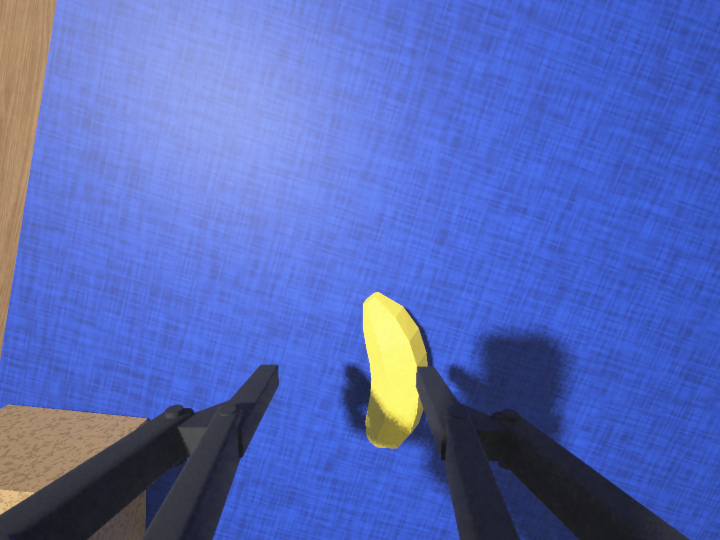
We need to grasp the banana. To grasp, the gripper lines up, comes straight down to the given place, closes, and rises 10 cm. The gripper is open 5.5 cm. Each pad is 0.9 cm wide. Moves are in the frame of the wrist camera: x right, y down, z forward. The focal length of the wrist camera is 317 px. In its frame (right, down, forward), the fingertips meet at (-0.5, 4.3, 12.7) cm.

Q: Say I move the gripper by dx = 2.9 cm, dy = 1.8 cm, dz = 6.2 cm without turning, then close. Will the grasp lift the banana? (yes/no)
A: yes

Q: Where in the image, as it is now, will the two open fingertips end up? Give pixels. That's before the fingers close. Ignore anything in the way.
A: (353, 370) and (445, 372)

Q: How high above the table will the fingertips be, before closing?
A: 0.7 cm

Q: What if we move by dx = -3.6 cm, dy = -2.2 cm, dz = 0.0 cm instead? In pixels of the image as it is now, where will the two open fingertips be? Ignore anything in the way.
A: (188, 321) and (325, 322)

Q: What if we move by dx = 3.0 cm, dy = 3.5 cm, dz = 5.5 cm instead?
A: (356, 404) and (452, 405)

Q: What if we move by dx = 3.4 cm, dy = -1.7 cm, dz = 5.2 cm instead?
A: (361, 314) and (459, 315)

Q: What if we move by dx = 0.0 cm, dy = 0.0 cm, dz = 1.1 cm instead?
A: (285, 366) and (411, 368)
